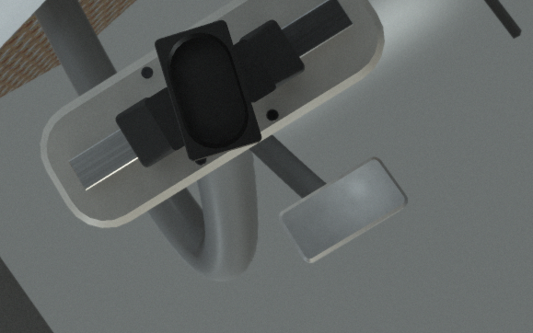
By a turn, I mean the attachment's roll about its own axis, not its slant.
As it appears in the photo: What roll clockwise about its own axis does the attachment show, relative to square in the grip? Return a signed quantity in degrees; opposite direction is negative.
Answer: 15
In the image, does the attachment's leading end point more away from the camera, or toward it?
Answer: toward
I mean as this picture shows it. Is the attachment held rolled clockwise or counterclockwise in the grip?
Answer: clockwise
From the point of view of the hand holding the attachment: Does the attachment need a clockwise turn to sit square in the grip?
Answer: yes
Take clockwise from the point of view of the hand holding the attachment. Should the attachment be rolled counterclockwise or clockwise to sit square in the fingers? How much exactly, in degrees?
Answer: 15° clockwise
